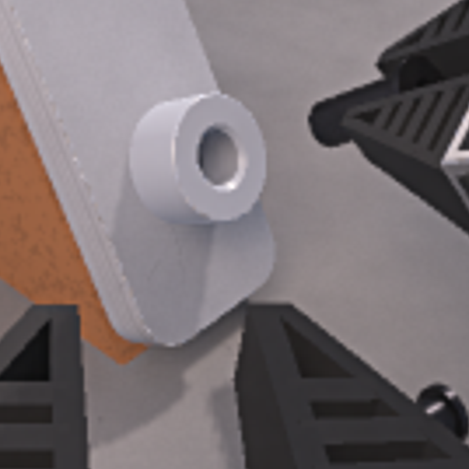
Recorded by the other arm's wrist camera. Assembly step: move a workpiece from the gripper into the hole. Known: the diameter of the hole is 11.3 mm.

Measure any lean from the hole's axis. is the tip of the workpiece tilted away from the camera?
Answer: yes

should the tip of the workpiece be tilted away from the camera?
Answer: no

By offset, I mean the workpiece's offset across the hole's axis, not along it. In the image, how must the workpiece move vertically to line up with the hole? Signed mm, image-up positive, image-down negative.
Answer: -3.9 mm

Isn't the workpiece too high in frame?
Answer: Yes

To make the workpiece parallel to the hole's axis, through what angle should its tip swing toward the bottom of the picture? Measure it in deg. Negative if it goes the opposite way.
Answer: -7

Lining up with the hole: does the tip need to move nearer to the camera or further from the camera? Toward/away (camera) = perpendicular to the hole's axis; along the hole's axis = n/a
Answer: Nearer

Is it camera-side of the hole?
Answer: No.
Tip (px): (327,124)
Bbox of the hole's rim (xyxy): [201, 129, 242, 185]
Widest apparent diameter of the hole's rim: 56 px
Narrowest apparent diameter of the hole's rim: 40 px
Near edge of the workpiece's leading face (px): (309,126)
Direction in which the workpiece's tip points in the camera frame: [-0.37, 0.09, 0.92]
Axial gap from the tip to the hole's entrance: 9.2 mm
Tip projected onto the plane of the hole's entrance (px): (295,128)
